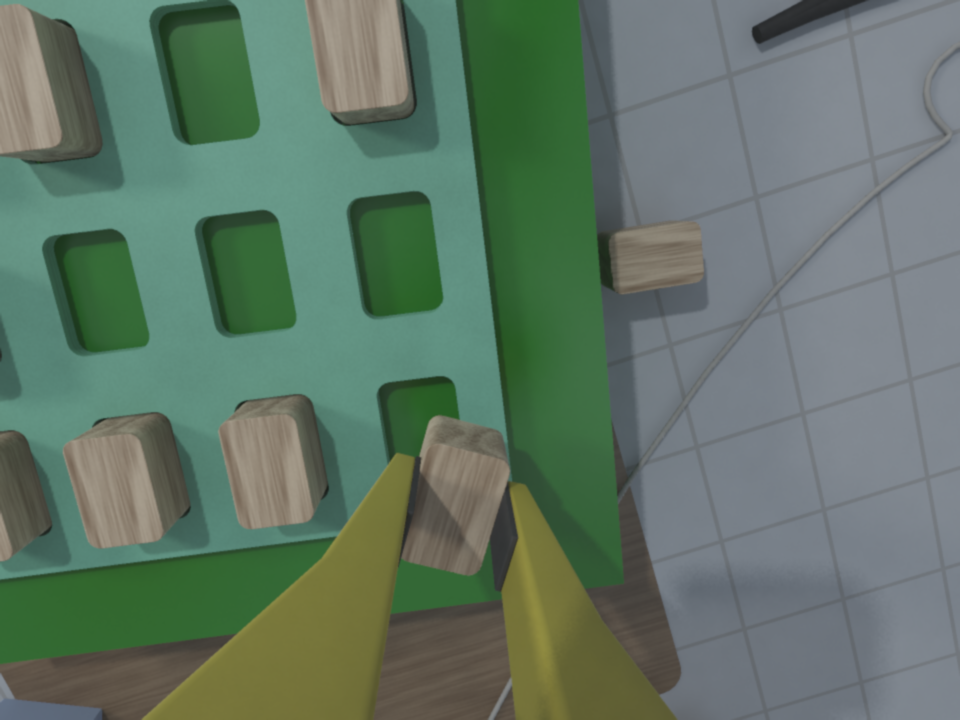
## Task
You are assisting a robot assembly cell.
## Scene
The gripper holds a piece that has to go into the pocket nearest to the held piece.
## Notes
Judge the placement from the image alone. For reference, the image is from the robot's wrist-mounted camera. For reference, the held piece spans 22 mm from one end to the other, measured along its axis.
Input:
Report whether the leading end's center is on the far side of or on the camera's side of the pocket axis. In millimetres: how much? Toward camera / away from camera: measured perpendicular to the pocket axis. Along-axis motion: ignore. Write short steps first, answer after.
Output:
Leading end at [453, 475], pocket at [422, 433]
Gap along the axis ≈ 16.4 mm
Pushed straight in, it lands at [453, 453]
Its miss has a component of 17.7 px away from the camera
Scale that way ≈ 3.14 px/mm
Offset = 17.7 / 3.14 = 5.6 mm
Answer: far side, 5.6 mm
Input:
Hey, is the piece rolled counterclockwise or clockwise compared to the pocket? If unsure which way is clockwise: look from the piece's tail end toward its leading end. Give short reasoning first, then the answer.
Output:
Across its leading end, its midline runs from [416, 466] to [490, 484]
Matched to the pocket, that would run from [415, 480] to [491, 470]
So it's rolled about 23° clockwise
Answer: clockwise
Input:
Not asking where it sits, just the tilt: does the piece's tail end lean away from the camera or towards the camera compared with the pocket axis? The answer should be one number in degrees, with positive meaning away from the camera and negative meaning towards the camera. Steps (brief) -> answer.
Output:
If it were straight, the piece would be seen about 23° from end-on
It's seen about 23° from end-on
Its tail end leans 23 - 23 = 0°
Answer: 0
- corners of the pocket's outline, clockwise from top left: [374, 383], [453, 373], [468, 481], [392, 491]
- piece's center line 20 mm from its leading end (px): [453, 507]
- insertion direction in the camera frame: [-0.04, -0.22, 0.97]
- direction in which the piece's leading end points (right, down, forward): [-0.04, -0.22, 0.97]
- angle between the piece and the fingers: 0 degrees
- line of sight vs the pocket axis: 20 degrees
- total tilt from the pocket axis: 0 degrees
